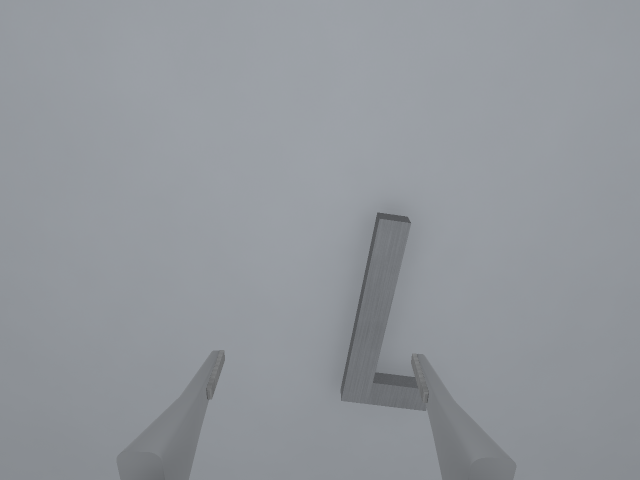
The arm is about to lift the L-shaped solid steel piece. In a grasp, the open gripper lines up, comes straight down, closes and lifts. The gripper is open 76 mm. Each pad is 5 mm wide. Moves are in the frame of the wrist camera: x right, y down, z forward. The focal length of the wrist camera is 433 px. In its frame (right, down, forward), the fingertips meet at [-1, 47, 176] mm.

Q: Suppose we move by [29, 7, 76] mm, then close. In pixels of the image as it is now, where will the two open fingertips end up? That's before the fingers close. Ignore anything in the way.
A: [303, 332] and [433, 334]

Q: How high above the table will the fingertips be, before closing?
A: 5 mm

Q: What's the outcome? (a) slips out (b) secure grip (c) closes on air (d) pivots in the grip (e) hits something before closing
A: b
